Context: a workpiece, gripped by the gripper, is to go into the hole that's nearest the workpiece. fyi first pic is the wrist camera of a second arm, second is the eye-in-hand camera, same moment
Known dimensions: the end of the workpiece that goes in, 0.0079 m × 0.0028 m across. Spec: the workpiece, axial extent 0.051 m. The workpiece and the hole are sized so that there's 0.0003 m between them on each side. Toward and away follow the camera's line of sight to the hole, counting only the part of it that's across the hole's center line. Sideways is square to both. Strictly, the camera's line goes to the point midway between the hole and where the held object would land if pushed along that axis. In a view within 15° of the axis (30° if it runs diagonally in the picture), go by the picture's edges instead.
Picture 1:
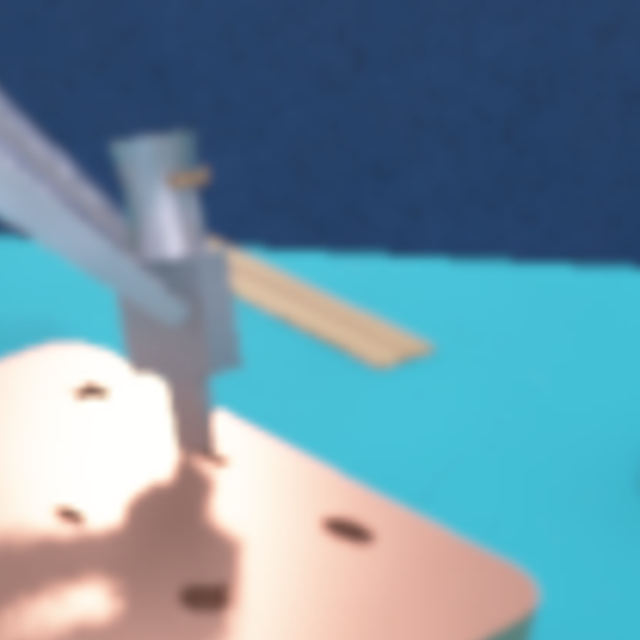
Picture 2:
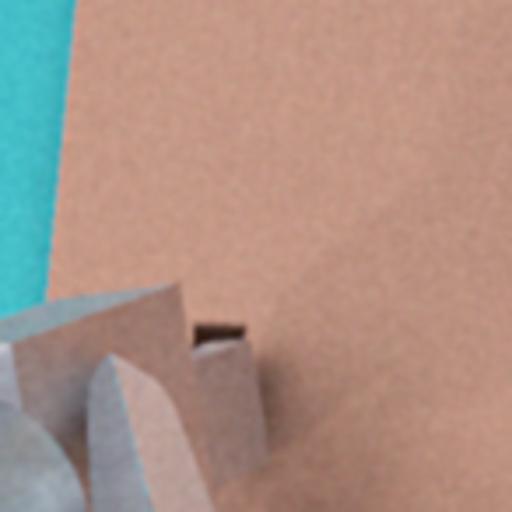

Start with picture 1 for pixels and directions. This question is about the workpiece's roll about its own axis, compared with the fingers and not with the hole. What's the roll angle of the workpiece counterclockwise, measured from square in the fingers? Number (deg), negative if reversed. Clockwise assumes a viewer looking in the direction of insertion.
-29
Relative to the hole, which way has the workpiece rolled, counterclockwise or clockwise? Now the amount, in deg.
8 deg counterclockwise
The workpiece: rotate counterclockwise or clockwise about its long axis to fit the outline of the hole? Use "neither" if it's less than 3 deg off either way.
clockwise
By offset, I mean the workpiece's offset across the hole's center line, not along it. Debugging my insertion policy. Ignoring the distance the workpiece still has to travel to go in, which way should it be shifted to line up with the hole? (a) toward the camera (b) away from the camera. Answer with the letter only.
b
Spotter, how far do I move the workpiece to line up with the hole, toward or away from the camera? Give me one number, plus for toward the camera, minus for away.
-1 mm
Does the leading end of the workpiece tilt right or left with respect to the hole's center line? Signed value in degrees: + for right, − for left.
11
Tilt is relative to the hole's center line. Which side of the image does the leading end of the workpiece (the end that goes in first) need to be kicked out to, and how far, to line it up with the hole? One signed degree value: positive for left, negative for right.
11°
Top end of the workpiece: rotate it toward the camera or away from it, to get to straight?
Toward
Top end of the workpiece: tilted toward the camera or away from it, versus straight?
Away
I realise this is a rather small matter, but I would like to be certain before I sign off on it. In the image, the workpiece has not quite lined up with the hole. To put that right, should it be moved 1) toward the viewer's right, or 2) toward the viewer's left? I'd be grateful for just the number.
1
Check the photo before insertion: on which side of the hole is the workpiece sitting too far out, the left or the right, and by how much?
The left, 2 mm
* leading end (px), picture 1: (195, 450)
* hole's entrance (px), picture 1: (210, 456)
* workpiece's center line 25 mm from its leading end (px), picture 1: (175, 302)
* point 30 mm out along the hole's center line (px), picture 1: (219, 289)
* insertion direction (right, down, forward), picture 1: [-0.01, 0.83, 0.56]
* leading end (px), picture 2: (241, 401)
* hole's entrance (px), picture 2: (211, 390)
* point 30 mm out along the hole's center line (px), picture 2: (13, 306)
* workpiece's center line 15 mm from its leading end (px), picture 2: (131, 451)
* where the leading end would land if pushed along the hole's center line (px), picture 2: (249, 404)
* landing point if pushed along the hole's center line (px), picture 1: (195, 458)
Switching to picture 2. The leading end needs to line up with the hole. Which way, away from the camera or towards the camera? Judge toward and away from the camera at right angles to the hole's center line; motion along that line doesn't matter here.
away
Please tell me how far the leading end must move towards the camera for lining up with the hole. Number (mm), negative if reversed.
-3
